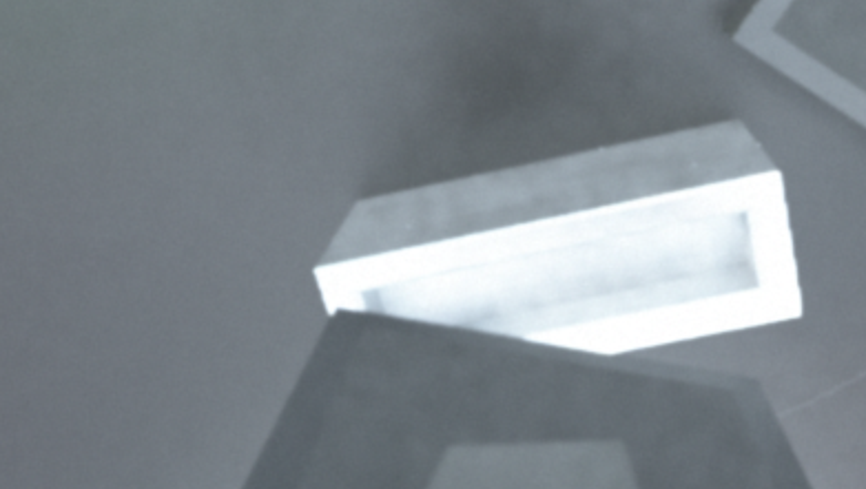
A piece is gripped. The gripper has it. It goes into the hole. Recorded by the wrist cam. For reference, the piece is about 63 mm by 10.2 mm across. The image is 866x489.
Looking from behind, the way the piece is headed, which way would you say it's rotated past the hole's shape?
Clockwise.
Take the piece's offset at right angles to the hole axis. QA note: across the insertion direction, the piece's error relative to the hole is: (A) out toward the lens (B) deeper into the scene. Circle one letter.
B
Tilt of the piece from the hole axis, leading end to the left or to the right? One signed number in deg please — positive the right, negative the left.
-2
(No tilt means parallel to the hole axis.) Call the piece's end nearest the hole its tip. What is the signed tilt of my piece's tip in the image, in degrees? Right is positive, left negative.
-2°
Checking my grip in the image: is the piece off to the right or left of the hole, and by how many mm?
Left, 2.5 mm
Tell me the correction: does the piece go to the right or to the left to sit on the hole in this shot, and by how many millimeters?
To the right, 2.5 millimeters
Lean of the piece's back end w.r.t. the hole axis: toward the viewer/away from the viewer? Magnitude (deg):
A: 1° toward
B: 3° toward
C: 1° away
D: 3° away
B
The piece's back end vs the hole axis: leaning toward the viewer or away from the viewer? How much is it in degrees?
3° toward
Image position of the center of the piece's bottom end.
[543, 372]
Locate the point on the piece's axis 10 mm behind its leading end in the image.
[544, 410]
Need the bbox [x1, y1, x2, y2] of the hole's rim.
[357, 213, 763, 369]
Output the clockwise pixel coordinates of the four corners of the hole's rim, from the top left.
[357, 294], [749, 213], [763, 292], [382, 369]
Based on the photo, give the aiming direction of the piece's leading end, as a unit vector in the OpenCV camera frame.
[-0.03, -0.25, 0.97]
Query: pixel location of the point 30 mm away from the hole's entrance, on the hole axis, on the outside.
[561, 396]
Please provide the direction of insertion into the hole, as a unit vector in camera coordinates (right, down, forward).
[0.00, -0.29, 0.96]
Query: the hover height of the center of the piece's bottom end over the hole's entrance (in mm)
20.7
